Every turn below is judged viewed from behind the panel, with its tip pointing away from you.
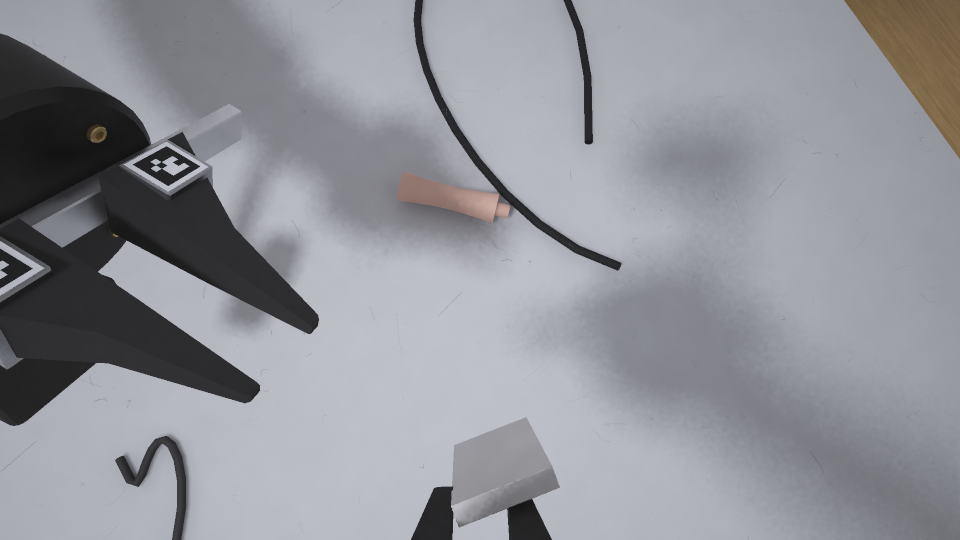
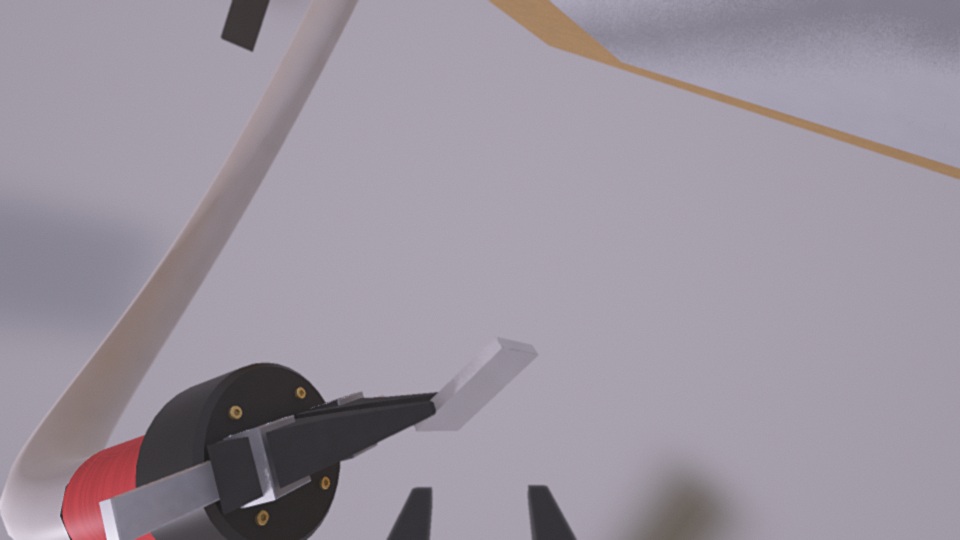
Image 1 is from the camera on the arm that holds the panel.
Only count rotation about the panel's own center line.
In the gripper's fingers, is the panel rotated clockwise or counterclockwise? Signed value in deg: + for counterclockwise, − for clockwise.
20
